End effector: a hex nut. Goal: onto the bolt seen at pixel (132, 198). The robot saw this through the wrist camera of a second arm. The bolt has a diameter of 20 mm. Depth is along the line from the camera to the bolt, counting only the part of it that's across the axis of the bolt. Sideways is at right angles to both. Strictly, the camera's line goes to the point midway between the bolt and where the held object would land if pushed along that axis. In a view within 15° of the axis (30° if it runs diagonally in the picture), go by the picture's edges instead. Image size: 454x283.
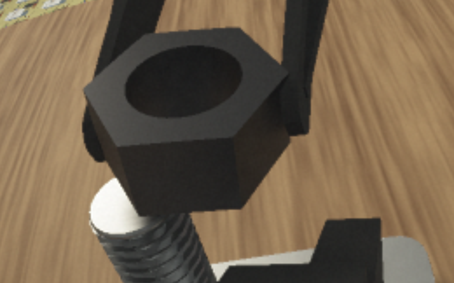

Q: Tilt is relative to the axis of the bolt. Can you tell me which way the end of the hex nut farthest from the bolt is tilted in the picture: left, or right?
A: Right
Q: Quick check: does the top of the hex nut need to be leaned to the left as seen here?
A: Yes.
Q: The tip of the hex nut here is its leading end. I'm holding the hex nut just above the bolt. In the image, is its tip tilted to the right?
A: No
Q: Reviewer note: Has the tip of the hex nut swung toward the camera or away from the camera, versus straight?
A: The tip has swung 7° away from the camera.
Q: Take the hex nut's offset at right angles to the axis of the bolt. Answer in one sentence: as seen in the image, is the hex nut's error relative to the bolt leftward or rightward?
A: Its error is rightward.
